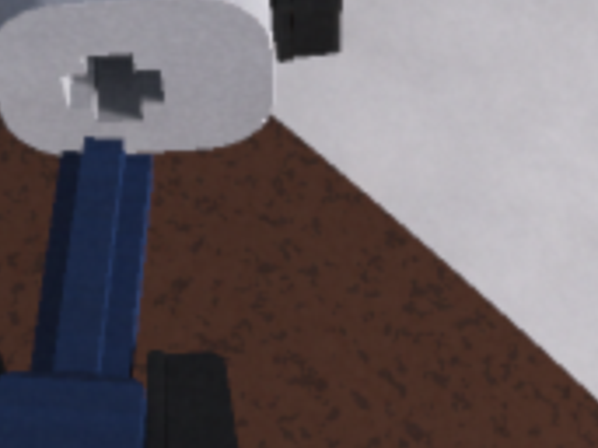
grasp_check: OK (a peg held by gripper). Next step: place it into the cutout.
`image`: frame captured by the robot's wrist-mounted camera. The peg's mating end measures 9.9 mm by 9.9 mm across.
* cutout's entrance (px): (113, 89)
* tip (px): (107, 162)
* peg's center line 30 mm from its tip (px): (76, 418)
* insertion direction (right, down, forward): [-0.01, -0.88, 0.47]
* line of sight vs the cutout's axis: 47°
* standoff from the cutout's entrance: 9.2 mm

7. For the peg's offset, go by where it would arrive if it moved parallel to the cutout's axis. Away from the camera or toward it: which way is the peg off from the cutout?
away

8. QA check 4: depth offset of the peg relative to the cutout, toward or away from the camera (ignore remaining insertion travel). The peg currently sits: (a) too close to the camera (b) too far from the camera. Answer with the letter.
b

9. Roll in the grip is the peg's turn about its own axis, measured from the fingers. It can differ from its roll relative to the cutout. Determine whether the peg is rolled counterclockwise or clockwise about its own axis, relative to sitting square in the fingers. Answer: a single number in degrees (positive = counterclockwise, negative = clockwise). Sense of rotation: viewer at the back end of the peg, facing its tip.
1

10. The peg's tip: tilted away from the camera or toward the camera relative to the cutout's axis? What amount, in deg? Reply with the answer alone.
toward, 6°

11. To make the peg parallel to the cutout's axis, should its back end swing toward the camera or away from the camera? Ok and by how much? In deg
toward, 6°

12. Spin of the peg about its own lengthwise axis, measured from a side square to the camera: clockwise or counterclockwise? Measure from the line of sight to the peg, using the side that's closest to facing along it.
counterclockwise

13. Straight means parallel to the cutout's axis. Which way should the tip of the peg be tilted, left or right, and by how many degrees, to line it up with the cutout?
Left, 4 degrees

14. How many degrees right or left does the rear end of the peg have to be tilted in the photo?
4° right.
